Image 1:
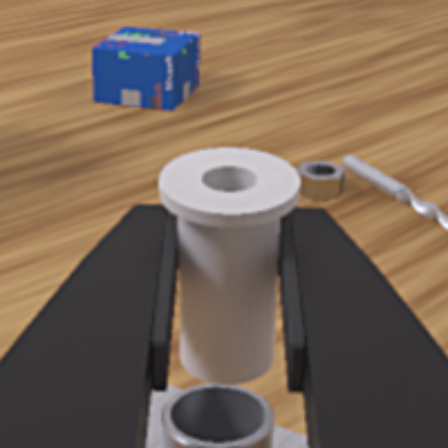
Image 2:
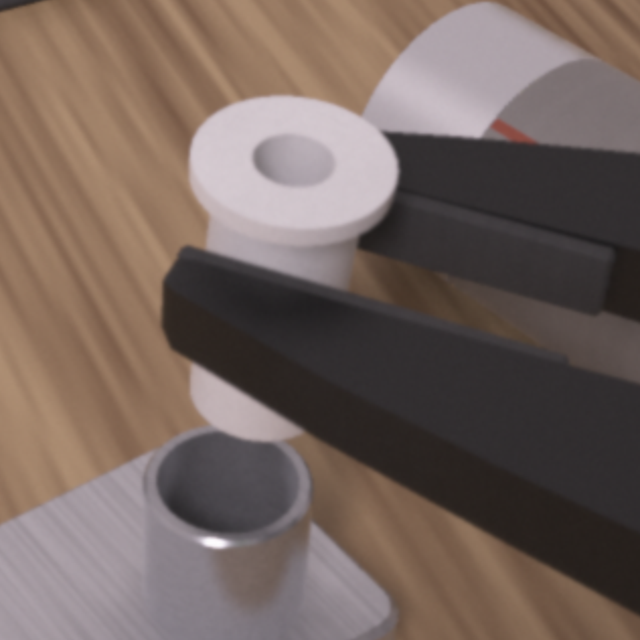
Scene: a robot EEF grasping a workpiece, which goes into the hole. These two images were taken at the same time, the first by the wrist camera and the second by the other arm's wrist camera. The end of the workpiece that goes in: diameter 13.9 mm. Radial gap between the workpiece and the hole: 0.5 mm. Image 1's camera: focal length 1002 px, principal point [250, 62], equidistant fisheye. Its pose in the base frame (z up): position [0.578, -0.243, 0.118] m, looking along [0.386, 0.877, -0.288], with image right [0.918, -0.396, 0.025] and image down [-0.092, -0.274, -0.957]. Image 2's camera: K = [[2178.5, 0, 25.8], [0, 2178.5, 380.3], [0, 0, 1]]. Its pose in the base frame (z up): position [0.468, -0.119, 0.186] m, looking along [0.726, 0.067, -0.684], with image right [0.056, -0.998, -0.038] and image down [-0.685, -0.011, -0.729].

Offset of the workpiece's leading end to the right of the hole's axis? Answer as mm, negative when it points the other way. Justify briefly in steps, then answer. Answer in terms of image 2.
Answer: Lower end at [258, 390], hole at [227, 481]
Gap along the axis ≈ 12.8 mm
Pushed straight in, it lands at [254, 479]
Its miss has a component of 26.6 px to the right
Scale that way ≈ 9.66 px/mm
Offset = 26.6 / 9.66 = 2.8 mm
=> 2.8

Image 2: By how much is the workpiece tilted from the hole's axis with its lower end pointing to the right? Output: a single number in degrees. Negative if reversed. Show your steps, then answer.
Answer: Lower end at [258, 390]
20 mm back along its center line: [281, 241]
If it were straight, that would be at [266, 235]
The difference has a component of 15.3 px to the right
At about 10.74 px/mm, that's 15.3 / 10.74 = 1.4 mm
Its top leans asin(1.4 / 20) = 4° that way, so its lower end points to the left
=> -4

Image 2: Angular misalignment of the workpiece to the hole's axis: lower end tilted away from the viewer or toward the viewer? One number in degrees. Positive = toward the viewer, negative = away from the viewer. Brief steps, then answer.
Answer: Lower end at [258, 390]
20 mm back along its center line: [281, 241]
If it were straight, that would be at [266, 235]
The difference has a component of 4.2 px toward the viewer
At about 6.8 px/mm, that's 4.2 / 6.8 = 0.6 mm
Its top leans asin(0.6 / 20) = 2° that way, so its lower end points away from the viewer
=> -2
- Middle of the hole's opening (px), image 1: [217, 413]
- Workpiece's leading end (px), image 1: [227, 355]
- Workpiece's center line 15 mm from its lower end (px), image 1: [228, 271]
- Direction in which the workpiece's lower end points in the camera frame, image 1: [-0.02, 0.93, 0.36]
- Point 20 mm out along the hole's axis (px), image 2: [233, 338]
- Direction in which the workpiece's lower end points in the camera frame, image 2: [-0.03, 0.70, 0.71]
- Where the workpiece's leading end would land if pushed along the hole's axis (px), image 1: [226, 423]

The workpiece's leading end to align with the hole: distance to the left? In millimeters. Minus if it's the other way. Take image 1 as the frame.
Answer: 1.3
